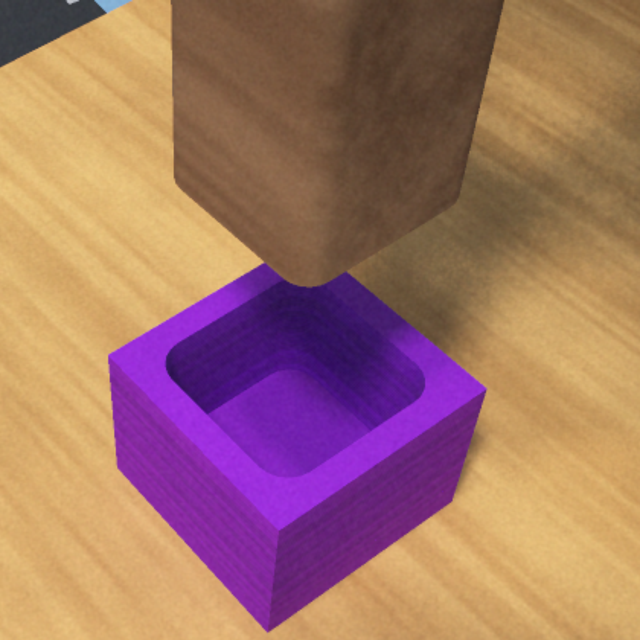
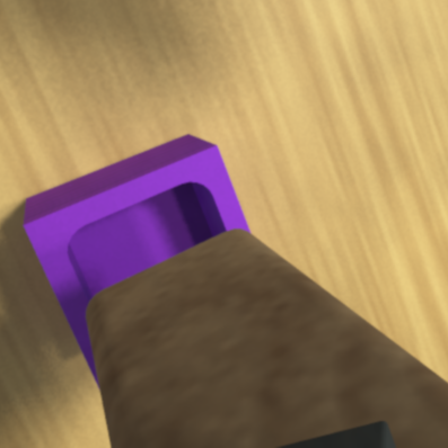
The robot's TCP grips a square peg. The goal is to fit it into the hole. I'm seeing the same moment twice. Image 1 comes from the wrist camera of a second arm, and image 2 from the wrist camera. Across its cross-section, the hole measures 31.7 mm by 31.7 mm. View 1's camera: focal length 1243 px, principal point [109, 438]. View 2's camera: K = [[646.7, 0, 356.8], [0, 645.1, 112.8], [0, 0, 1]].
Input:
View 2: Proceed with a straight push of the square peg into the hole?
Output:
Yes. It's lined up and straight, so push it straight in.

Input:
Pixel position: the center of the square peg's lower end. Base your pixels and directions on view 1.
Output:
[314, 183]

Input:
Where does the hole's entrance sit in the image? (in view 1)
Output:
[293, 371]

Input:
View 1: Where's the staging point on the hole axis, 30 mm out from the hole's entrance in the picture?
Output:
[308, 232]

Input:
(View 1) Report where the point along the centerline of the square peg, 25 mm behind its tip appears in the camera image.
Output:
[331, 19]

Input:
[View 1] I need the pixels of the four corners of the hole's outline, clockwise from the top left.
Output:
[151, 358], [303, 267], [440, 384], [282, 490]

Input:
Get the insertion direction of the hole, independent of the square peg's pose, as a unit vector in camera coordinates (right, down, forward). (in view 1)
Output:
[0.05, 0.59, 0.81]

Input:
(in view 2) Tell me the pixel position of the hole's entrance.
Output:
[162, 269]

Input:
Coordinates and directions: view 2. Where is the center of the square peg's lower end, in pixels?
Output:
[199, 335]

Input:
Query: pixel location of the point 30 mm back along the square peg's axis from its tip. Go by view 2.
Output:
[253, 423]

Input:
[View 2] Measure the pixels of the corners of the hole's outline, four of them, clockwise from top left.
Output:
[58, 236], [204, 173], [252, 297], [118, 368]

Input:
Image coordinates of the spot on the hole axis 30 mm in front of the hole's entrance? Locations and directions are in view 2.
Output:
[191, 314]

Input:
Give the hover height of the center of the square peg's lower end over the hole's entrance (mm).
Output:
38 mm

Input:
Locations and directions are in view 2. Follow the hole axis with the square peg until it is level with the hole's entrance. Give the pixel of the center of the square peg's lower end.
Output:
[160, 271]

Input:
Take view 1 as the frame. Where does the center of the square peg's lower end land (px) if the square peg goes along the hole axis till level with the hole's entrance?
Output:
[294, 368]
